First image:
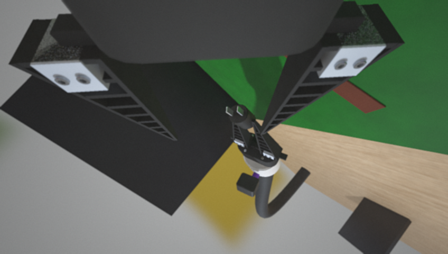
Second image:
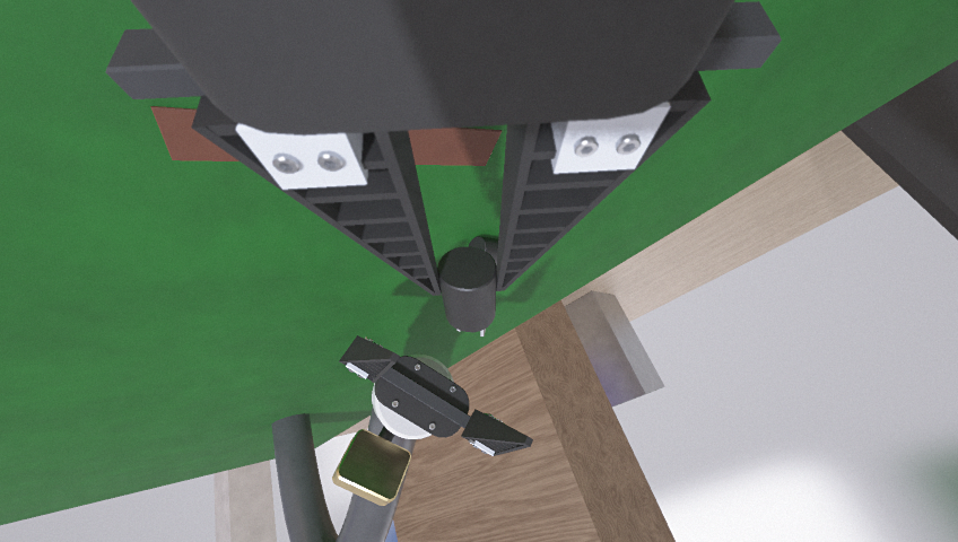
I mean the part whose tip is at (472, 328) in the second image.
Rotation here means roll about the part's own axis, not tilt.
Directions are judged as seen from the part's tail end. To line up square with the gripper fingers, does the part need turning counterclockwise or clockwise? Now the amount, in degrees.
18.9 deg counterclockwise
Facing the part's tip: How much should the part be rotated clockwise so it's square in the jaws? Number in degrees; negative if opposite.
18.9
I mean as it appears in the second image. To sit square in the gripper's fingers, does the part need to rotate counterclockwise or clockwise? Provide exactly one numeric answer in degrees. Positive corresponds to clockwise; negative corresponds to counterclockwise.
-18.9
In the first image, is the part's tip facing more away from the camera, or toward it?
Toward
